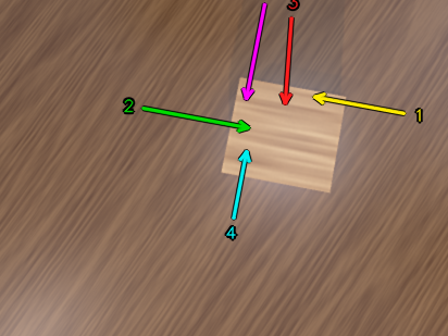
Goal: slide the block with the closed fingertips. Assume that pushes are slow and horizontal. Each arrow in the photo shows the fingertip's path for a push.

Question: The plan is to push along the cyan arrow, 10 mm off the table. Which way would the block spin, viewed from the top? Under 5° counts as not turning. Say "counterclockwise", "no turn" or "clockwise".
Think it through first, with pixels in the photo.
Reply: The push goes from (233, 218) to (246, 151).
In the photo, it goes mostly up.
The center of mass is at (284, 134).
The push's line passes left of the center of mass.
Pushing up, left of the center of mass, turns it clockwise.
Answer: clockwise
